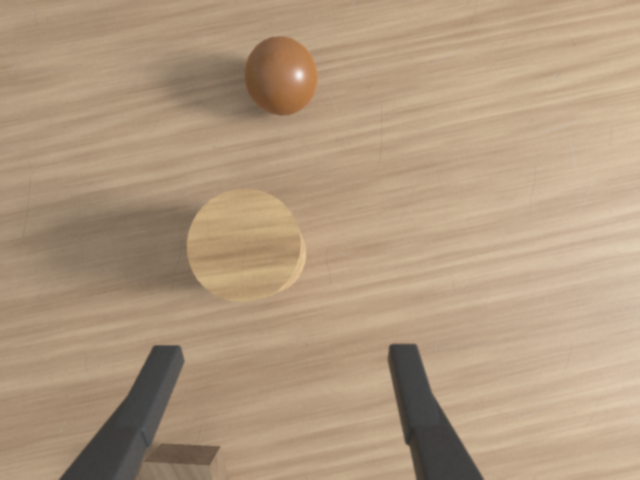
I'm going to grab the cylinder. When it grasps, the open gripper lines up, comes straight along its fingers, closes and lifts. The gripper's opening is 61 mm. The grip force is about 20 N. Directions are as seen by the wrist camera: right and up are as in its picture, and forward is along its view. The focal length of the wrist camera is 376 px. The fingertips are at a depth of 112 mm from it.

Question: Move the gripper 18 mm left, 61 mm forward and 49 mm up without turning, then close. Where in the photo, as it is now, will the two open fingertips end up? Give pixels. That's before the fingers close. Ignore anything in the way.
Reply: [193, 206] and [325, 205]

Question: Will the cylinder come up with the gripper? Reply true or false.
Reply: false

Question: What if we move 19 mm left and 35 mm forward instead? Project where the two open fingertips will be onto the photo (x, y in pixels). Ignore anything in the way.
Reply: [168, 326] and [323, 325]

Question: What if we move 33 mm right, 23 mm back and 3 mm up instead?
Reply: [288, 369] and [544, 368]

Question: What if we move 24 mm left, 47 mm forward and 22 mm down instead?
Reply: [165, 373] and [310, 372]
